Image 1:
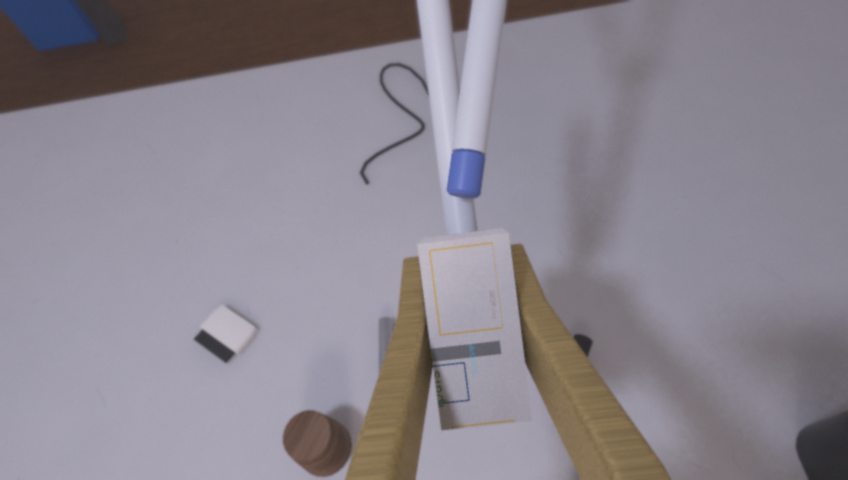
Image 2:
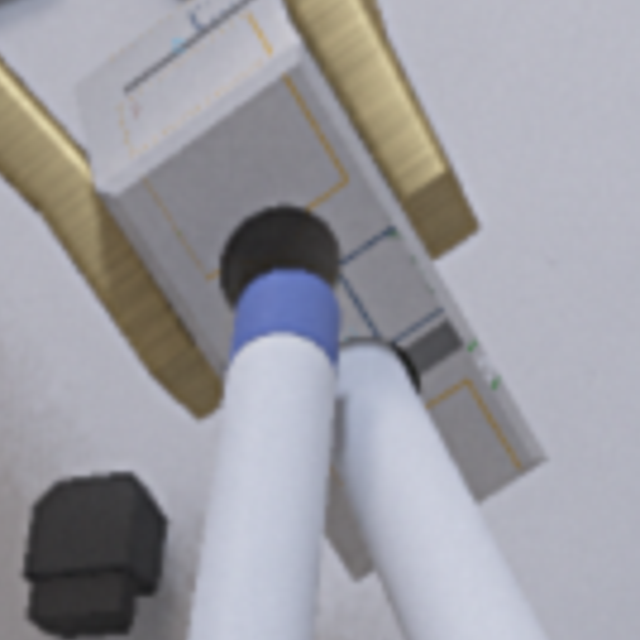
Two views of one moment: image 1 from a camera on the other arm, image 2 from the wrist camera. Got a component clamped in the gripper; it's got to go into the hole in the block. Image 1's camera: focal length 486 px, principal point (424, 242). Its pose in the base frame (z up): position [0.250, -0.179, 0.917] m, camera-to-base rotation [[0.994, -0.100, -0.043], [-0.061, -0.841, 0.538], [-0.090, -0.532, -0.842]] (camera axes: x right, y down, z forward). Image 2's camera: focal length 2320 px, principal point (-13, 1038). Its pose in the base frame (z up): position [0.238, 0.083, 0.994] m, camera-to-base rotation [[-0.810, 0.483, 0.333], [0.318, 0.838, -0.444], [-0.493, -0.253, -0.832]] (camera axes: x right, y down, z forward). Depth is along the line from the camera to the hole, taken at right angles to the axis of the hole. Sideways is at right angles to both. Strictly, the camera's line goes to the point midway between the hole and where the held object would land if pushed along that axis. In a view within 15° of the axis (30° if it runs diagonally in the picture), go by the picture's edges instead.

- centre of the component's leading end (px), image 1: (463, 195)
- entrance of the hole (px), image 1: (463, 232)
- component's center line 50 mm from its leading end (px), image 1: (483, 47)
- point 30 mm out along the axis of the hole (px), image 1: (452, 140)
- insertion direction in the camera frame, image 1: [0.13, 0.99, 0.01]
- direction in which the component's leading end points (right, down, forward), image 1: [-0.14, 0.99, -0.06]
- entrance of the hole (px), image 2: (280, 269)
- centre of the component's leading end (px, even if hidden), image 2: (288, 315)
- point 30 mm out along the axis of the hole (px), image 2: (316, 351)
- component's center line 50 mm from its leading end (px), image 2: (257, 586)
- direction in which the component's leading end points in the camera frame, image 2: [0.15, -0.71, 0.69]
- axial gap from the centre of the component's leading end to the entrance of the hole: 12.0 mm
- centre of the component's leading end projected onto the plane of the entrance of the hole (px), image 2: (275, 284)
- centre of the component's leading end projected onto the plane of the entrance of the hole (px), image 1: (467, 232)
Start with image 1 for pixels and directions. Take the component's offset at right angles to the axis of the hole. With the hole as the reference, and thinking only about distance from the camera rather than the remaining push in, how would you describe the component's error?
Further from the camera than the target
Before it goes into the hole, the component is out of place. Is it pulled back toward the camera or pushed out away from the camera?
Pushed out
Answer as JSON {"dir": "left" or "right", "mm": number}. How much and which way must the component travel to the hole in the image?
{"dir": "left", "mm": 1.3}
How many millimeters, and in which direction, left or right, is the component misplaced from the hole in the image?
1.3 mm, right
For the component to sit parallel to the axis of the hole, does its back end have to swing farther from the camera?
no
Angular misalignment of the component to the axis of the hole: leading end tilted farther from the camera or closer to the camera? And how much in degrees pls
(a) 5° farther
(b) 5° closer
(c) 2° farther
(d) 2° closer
b
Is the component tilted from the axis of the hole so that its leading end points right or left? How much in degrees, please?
left, 15°
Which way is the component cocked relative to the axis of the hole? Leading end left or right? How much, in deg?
left, 15°
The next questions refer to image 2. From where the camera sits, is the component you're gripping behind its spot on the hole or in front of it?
Behind
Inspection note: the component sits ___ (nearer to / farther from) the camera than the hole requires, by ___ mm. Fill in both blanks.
Farther from, 1.3 mm
